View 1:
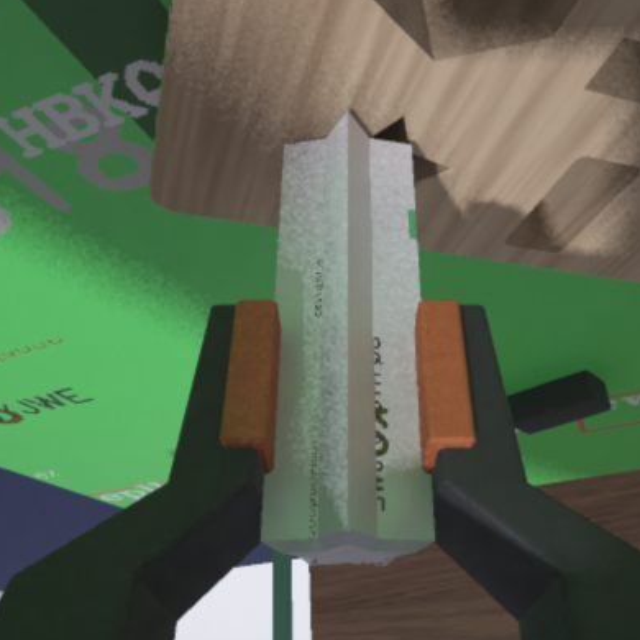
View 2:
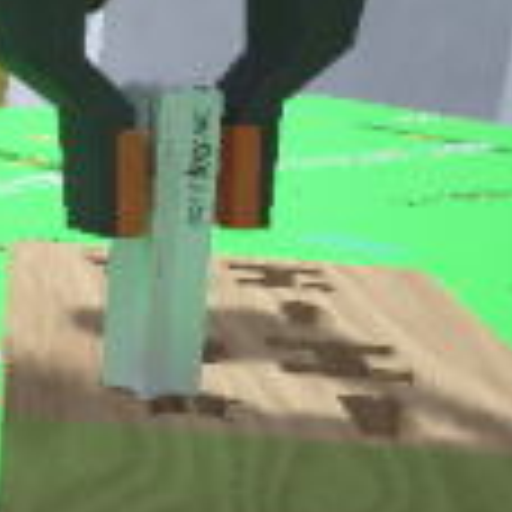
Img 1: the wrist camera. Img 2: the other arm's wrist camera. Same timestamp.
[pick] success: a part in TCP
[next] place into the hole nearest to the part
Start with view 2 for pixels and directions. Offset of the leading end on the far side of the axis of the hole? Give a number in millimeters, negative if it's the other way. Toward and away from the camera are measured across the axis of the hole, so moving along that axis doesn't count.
3.2
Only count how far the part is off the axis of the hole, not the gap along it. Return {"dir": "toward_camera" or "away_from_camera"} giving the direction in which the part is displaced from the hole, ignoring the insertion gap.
{"dir": "away_from_camera"}
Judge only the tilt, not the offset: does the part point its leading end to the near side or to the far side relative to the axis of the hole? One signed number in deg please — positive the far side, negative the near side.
2.4
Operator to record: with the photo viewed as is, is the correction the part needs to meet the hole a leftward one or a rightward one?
Rightward
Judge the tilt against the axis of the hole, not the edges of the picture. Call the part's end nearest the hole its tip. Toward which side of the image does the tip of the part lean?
Right
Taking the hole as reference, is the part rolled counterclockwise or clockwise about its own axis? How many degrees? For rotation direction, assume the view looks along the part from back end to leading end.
18.6 deg counterclockwise
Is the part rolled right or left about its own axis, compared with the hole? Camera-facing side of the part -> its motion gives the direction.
Right
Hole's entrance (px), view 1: (374, 173)
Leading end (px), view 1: (347, 153)
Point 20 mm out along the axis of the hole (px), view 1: (384, 271)
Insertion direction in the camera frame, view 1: [-0.06, -0.86, 0.50]
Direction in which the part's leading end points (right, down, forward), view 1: [0.00, -0.87, 0.49]
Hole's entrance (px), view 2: (185, 400)
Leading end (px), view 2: (153, 389)
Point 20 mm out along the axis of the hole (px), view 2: (196, 304)
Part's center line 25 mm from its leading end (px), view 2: (161, 271)
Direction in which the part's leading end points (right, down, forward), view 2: [0.00, 0.94, 0.33]
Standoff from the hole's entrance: 0.6 mm
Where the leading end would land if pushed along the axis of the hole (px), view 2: (152, 392)
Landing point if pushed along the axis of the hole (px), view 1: (347, 150)
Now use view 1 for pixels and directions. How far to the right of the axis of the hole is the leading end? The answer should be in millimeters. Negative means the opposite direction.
-4.1
